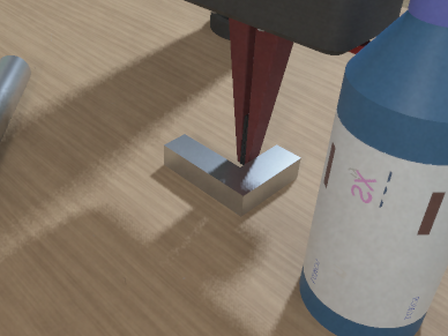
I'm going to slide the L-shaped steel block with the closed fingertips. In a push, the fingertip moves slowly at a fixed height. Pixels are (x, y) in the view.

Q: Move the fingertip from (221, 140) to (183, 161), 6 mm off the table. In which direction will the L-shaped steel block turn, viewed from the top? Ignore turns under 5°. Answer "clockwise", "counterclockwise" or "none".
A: counterclockwise
